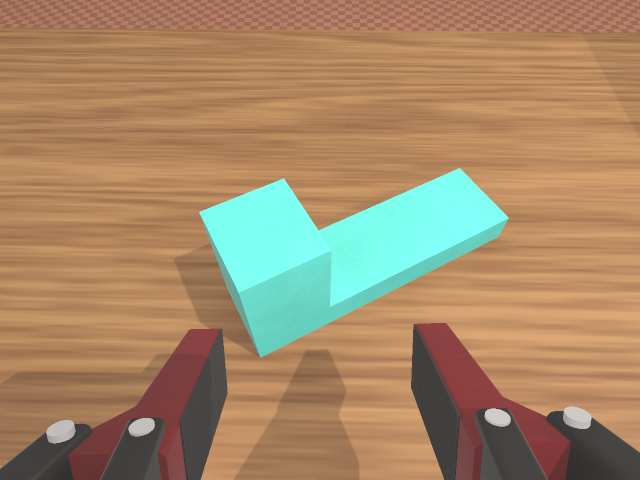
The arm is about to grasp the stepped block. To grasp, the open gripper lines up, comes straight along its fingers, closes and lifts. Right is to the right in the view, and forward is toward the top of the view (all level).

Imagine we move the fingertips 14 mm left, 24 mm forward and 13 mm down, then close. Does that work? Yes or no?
No
